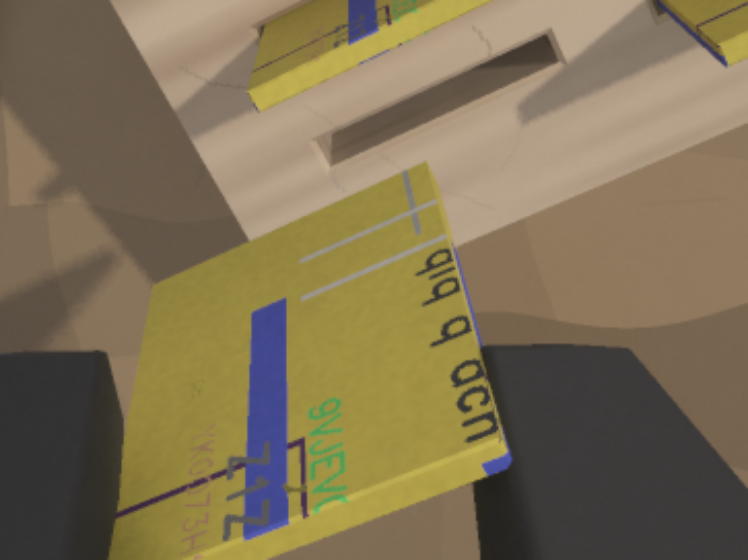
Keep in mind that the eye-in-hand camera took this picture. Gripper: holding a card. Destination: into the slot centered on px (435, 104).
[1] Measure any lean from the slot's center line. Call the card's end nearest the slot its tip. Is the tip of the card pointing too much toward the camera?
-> Yes
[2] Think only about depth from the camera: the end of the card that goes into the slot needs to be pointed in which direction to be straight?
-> Away from the camera
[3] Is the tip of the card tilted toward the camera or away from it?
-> toward
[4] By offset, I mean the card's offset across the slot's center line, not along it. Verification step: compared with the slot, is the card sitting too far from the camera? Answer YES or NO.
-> YES
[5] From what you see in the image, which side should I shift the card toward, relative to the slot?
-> The right
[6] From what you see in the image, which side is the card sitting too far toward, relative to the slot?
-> The left
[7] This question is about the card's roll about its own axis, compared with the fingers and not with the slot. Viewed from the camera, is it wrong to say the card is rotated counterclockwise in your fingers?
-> No
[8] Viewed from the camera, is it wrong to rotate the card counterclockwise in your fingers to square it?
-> Yes
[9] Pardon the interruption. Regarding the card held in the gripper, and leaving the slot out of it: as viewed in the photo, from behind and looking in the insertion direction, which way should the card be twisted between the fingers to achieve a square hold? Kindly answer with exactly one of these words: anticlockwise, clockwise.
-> clockwise
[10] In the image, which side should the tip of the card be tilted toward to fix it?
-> Right
